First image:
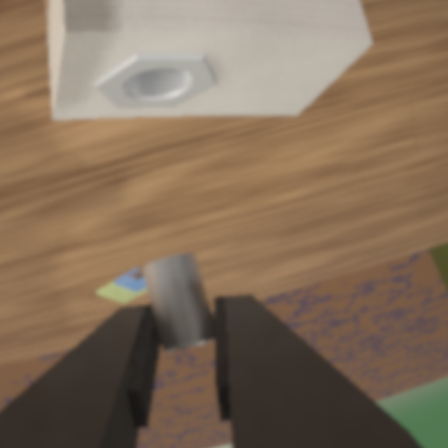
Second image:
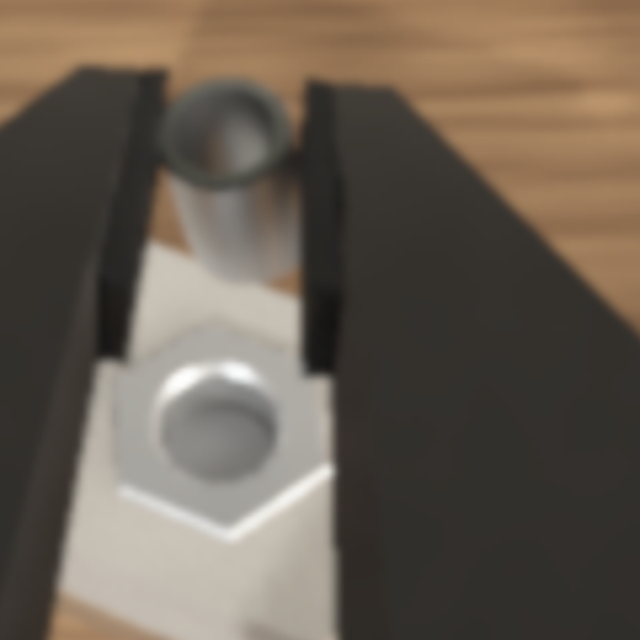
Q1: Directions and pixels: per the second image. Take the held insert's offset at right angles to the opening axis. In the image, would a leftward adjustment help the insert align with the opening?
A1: Yes

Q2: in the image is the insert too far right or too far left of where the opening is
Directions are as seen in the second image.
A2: too far right

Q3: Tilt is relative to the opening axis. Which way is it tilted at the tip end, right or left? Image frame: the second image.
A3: right

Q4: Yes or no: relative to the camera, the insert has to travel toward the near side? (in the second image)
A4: Yes

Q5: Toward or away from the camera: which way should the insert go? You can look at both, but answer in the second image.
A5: Toward the camera
